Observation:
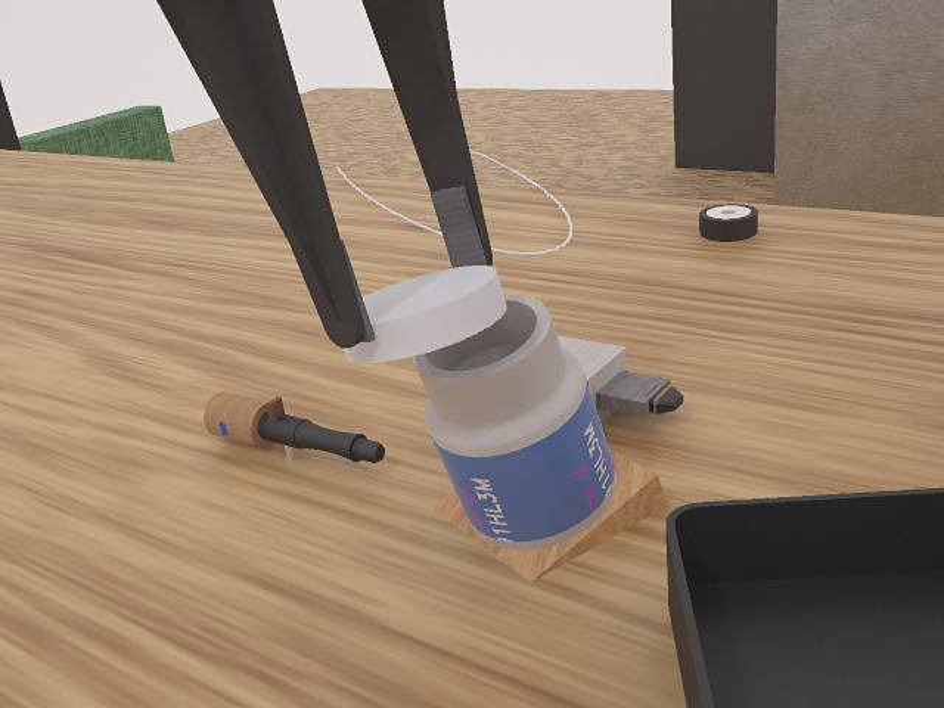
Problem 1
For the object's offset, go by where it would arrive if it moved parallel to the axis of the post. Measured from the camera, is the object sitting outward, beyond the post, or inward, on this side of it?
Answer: Inward

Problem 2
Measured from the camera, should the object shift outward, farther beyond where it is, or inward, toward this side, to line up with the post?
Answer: Outward

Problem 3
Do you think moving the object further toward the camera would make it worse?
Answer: Yes

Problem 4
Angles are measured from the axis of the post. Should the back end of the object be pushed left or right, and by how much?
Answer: Left, 5°

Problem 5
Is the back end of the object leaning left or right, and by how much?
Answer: Right, 5°

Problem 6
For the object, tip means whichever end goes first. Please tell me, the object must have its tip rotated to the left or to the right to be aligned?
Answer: To the right.

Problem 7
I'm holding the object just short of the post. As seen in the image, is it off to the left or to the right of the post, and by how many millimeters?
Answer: To the left, 15 mm

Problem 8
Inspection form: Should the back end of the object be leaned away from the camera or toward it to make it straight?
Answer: The back end should be leaned 15° toward the camera.
